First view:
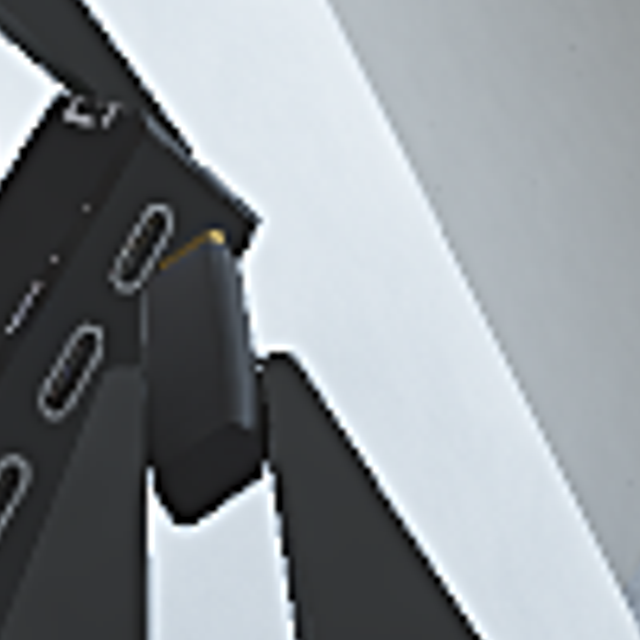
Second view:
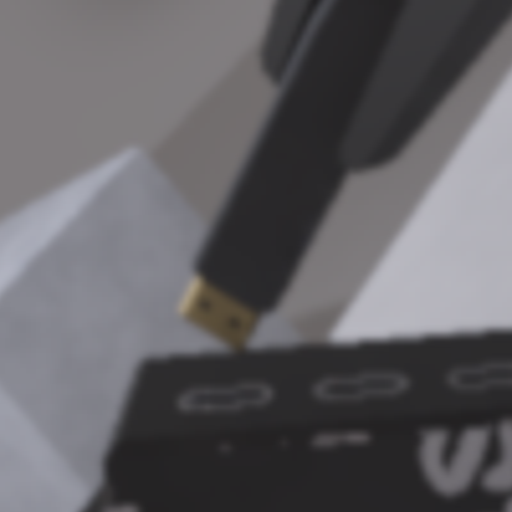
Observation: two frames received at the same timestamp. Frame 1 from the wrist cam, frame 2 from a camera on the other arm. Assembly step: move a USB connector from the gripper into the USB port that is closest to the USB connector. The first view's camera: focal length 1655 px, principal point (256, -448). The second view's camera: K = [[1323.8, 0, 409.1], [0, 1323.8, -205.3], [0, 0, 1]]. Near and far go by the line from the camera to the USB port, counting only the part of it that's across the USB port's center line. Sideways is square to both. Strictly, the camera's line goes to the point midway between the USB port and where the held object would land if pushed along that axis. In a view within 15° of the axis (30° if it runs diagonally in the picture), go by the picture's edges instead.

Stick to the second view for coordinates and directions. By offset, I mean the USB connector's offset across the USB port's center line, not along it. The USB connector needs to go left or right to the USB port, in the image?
Right
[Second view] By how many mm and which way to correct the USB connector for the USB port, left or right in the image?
0.9 mm right
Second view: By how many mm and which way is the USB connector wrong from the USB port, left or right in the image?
0.9 mm left
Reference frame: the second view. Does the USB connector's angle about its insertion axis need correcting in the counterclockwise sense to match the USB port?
Yes.
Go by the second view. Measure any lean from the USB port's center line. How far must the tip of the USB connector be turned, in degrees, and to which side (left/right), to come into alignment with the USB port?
24 degrees, right
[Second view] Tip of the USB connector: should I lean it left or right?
Right.
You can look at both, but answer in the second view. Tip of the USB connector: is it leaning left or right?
Left.
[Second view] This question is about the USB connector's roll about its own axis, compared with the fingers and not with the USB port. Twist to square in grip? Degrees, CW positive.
+29°
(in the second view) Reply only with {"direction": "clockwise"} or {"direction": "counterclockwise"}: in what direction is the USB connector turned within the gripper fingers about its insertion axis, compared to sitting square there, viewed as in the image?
{"direction": "counterclockwise"}
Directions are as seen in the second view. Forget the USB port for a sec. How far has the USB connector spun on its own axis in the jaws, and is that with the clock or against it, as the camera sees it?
29 degrees against the clock
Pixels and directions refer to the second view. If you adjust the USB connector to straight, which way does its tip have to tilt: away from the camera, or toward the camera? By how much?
Toward the camera, 25 degrees
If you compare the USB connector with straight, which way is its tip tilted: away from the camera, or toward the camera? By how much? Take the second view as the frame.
Away from the camera, 25 degrees
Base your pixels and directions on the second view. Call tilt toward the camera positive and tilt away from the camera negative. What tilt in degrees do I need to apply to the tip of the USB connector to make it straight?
+25°
